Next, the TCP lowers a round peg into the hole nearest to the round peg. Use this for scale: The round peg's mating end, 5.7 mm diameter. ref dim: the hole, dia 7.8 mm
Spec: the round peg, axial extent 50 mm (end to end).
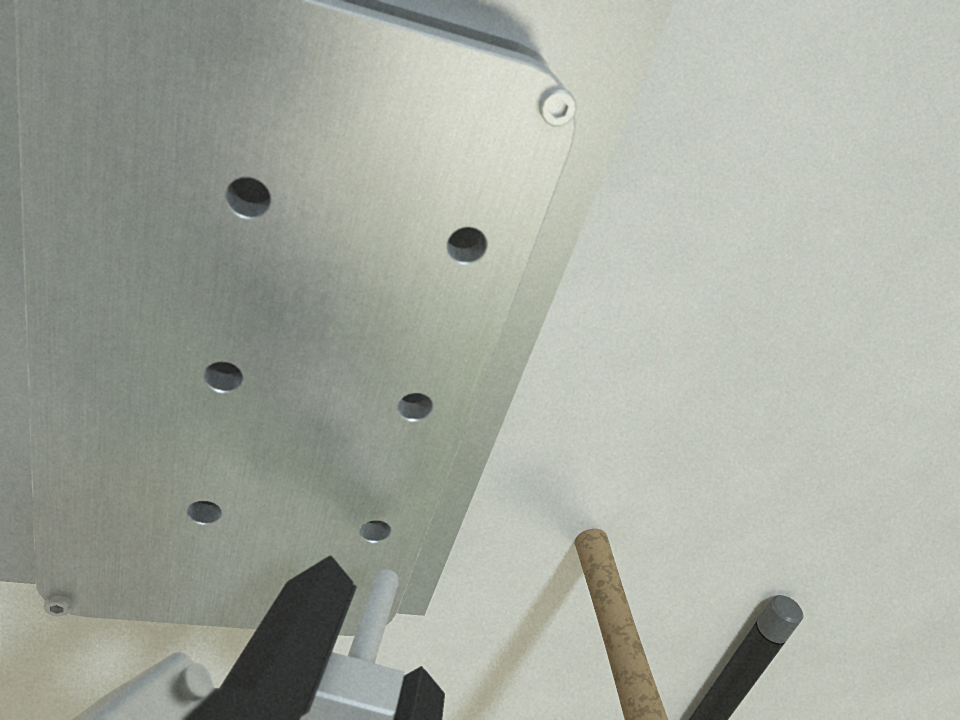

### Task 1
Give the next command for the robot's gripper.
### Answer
Tilt the round peg's back end 11° right and 19° away from the camera, pivoting on its tip. Move the round peg 2.6 mm left and 2.4 mm away from the camera. Then slide it straight in.
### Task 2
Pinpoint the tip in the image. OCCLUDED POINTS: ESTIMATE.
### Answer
x=387, y=578
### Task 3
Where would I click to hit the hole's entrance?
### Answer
x=375, y=531
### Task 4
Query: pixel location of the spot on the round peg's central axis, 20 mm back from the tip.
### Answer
x=370, y=632
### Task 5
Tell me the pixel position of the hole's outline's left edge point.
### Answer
x=360, y=532
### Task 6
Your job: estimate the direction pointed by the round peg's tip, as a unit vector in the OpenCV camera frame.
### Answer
[0.07, -0.29, 0.95]
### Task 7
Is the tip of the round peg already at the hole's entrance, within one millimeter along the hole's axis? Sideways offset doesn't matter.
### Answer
no
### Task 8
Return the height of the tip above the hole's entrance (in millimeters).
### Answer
16.7 mm
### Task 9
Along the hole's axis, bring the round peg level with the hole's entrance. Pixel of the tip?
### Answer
x=385, y=524
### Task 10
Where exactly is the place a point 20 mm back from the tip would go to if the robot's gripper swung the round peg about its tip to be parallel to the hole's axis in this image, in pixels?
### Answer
x=389, y=654
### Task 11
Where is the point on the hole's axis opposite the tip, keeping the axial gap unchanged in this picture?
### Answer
x=376, y=585
